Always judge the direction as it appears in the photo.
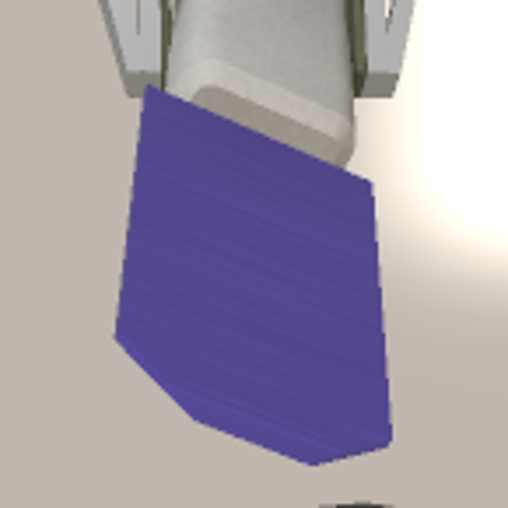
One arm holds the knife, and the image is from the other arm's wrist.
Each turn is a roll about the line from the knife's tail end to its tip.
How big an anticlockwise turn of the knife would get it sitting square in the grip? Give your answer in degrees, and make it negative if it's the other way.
23.1
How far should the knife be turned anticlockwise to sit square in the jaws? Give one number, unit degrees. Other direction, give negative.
23.1
